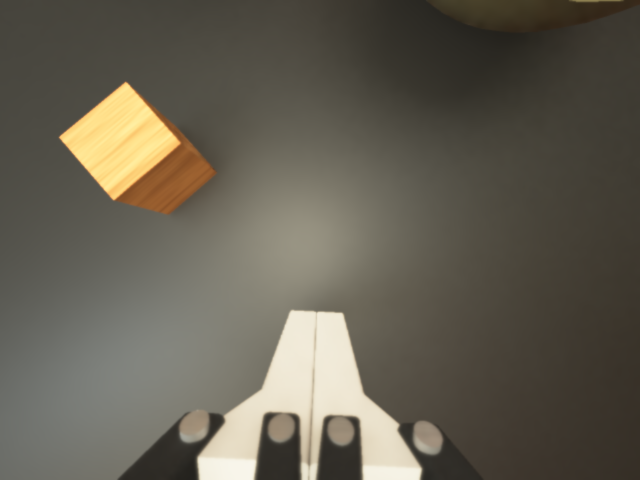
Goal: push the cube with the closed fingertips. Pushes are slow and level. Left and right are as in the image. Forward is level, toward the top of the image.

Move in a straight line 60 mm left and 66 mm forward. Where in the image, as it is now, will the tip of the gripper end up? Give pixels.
[158, 151]

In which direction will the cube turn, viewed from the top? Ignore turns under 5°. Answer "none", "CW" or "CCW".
CCW
